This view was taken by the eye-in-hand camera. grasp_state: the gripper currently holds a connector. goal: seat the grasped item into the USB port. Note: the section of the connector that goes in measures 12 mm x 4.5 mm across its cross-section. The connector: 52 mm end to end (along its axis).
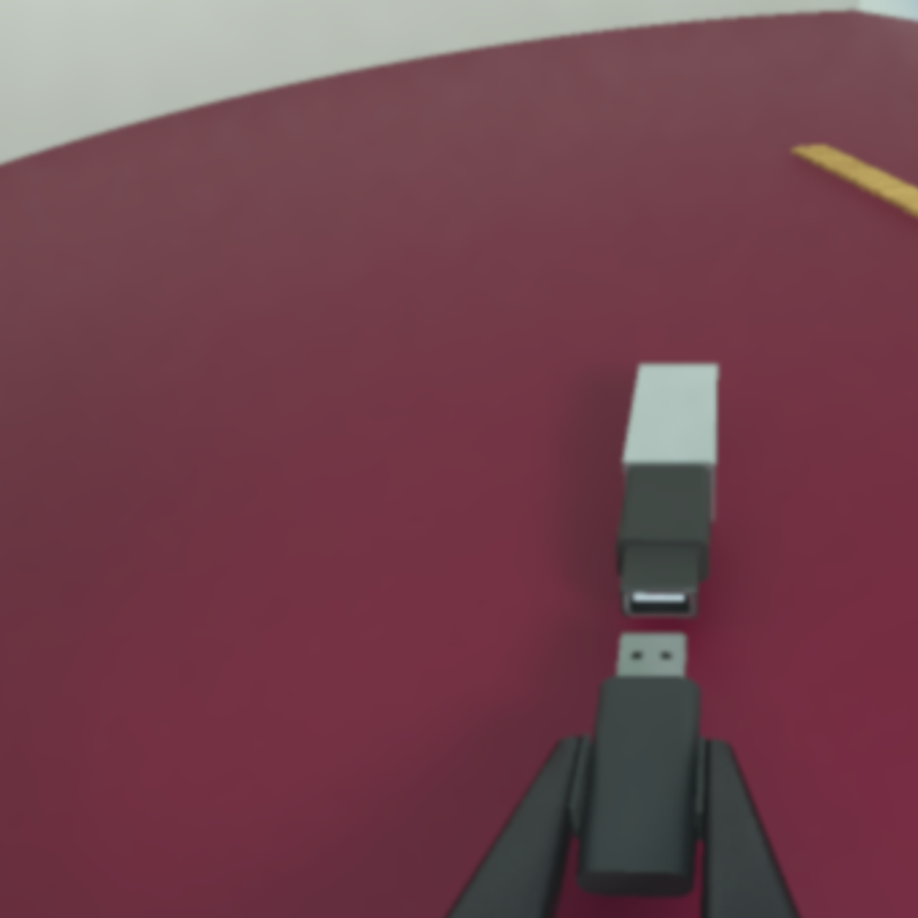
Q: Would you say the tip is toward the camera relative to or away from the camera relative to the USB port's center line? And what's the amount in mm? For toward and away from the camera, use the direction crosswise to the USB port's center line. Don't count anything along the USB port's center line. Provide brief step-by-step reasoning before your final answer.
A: Tip at (654, 641), USB port at (658, 604)
Gap along the axis ≈ 11.6 mm
Pushed straight in, it lands at (658, 599)
Its miss has a component of 4.2 px toward the camera
Scale that way ≈ 3.71 px/mm
Offset = 4.2 / 3.71 = 1.1 mm
Final answer: toward, 1.1 mm
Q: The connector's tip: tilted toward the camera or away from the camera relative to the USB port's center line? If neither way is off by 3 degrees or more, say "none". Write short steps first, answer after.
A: If it were straight, the connector would be seen about 46° from end-on
It's seen about 46° from end-on
Its back end leans 46 - 46 = 0°
Final answer: none
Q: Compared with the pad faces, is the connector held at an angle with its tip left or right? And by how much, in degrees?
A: 0 degrees
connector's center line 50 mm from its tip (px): (635, 875)
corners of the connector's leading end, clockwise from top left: (621, 632), (686, 633), (687, 650), (623, 649)
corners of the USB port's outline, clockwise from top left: (625, 593), (691, 594), (691, 614), (627, 613)
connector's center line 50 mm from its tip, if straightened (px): (635, 875)
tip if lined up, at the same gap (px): (655, 646)
